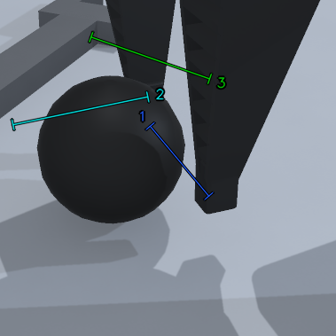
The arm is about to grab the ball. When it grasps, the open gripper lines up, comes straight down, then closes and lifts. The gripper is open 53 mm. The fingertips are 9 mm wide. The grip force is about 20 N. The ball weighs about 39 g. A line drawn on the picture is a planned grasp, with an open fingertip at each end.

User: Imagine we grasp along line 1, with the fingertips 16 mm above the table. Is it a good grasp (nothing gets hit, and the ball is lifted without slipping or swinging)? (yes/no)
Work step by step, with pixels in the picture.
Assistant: Open fingertips: (150, 126) and (208, 196)
Way in: clear.
The fingers overlap it by 23 mm from their tips.
They meet a corner or a slope.
That's too steep for friction to hold.
Answer: no
